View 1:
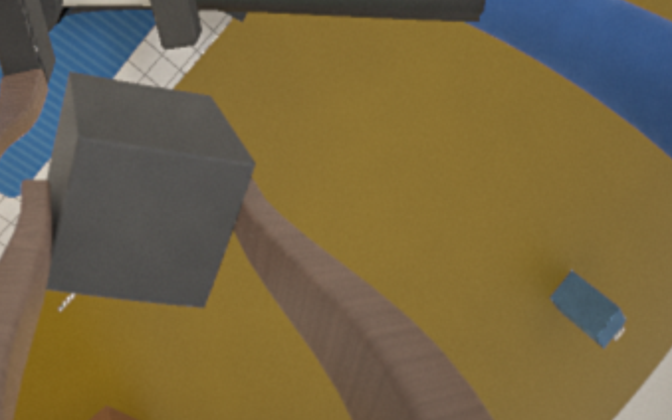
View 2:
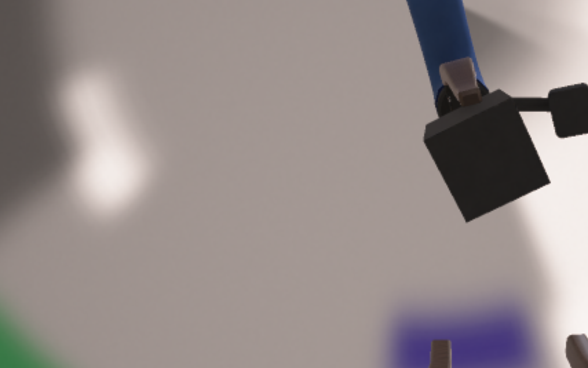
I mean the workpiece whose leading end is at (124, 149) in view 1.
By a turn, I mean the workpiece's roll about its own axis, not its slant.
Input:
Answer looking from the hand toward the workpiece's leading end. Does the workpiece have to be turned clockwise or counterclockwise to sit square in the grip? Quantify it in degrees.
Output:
Counterclockwise, 12°
